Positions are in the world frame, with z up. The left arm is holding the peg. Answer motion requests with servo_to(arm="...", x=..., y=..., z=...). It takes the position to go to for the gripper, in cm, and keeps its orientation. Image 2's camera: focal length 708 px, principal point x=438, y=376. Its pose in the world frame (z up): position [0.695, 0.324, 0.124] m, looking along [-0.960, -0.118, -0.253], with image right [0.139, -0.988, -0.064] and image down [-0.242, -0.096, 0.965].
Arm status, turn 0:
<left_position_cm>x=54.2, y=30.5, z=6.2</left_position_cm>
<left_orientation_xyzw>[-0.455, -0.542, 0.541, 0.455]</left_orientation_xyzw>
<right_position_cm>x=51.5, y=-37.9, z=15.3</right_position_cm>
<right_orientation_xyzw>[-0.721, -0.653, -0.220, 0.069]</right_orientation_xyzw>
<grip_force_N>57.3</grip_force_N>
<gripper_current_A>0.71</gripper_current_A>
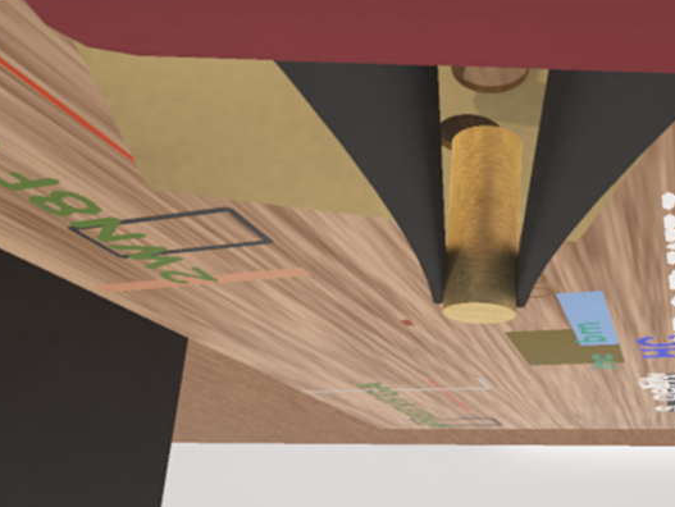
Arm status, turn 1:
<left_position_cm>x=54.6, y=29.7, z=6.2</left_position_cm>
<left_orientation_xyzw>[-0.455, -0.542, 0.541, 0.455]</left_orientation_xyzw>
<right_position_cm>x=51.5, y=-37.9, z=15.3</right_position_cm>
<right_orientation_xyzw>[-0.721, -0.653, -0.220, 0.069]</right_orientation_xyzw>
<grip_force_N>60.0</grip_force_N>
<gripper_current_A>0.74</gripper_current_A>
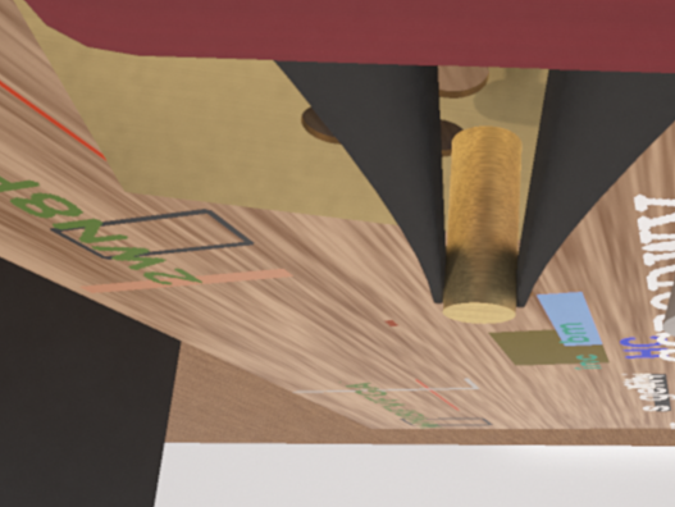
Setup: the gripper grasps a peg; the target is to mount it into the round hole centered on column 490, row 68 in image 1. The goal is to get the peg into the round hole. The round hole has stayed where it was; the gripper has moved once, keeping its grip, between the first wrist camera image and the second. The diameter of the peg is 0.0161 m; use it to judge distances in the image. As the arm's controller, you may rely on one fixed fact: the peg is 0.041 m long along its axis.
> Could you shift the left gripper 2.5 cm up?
servo_to(arm="left", x=54.6, y=29.7, z=8.7)
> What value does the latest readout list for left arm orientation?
[-0.455, -0.542, 0.541, 0.455]
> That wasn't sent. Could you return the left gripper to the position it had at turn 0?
servo_to(arm="left", x=54.2, y=30.5, z=6.2)
